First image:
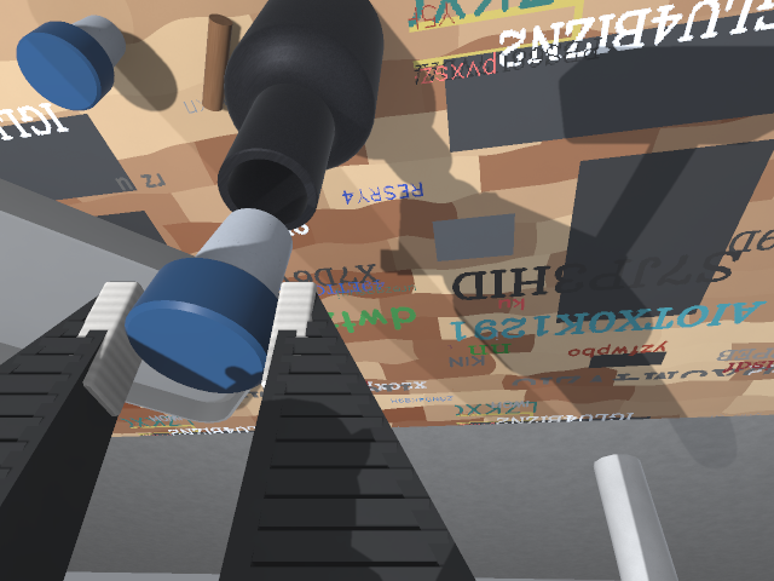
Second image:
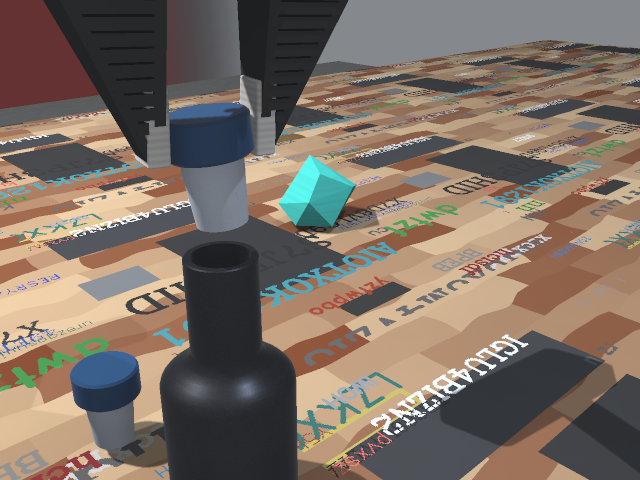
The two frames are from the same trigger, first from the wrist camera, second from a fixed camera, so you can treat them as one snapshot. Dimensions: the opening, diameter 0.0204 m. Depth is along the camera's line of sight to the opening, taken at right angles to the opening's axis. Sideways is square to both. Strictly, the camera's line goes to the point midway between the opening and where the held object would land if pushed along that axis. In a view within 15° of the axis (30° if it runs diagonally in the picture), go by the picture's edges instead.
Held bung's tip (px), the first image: (258, 237)
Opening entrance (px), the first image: (267, 194)
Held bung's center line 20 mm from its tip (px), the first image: (227, 295)
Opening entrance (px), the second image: (220, 255)
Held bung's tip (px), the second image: (222, 221)
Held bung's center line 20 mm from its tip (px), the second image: (212, 162)
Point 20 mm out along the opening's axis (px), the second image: (216, 199)
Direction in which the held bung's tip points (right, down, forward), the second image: [0.10, 0.91, 0.41]
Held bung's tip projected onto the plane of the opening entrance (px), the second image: (224, 258)
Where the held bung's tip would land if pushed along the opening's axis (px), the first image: (270, 204)
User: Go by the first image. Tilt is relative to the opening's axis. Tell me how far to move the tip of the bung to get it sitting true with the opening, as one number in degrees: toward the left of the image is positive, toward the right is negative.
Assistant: 6°
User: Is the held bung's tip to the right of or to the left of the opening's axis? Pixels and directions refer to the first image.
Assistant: Right
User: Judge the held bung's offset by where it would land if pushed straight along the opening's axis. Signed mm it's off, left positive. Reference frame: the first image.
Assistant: -1.4 mm
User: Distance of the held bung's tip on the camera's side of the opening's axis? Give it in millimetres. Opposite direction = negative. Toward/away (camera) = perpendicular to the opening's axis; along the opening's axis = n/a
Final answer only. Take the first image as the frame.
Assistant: -2.9
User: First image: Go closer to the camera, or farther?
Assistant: Closer.
